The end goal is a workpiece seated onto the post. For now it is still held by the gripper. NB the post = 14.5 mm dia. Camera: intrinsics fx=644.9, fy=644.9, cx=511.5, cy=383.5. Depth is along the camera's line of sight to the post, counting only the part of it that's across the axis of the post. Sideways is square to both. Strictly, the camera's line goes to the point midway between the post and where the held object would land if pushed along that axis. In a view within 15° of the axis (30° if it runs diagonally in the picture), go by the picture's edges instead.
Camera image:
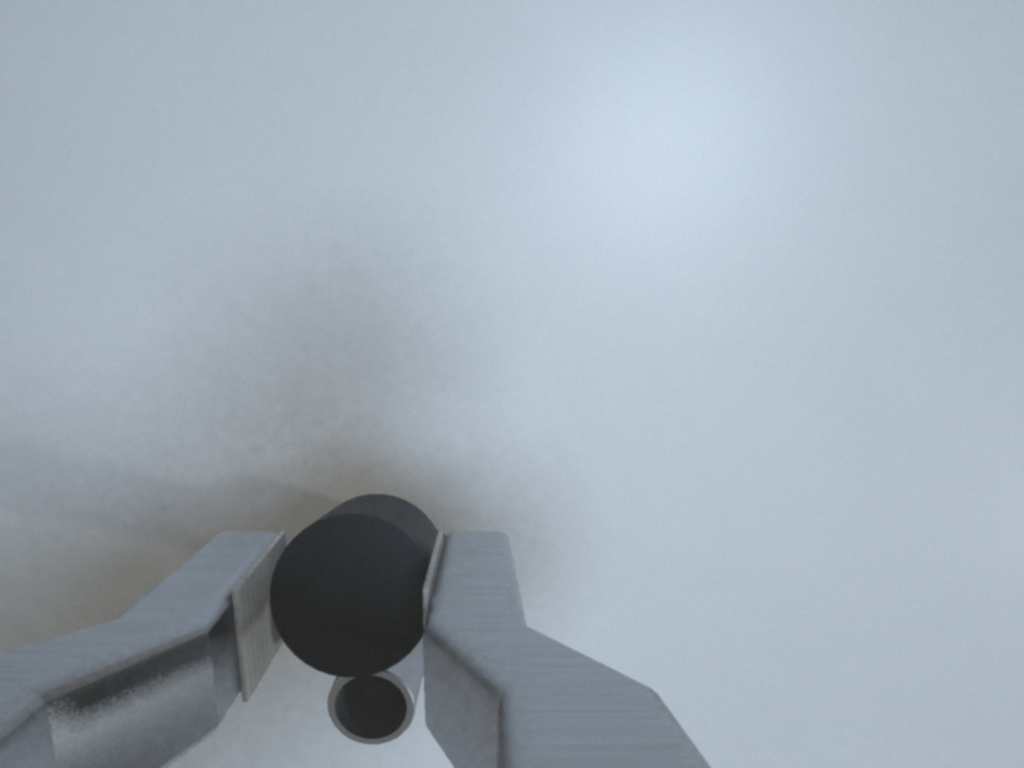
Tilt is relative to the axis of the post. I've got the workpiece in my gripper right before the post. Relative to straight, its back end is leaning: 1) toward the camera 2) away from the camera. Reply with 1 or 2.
1
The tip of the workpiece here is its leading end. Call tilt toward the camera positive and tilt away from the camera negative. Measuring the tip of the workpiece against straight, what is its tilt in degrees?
-11°
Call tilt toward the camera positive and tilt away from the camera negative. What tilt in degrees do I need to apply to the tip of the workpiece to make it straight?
+11°
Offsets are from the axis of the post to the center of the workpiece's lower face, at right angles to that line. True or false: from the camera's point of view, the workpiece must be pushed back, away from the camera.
True
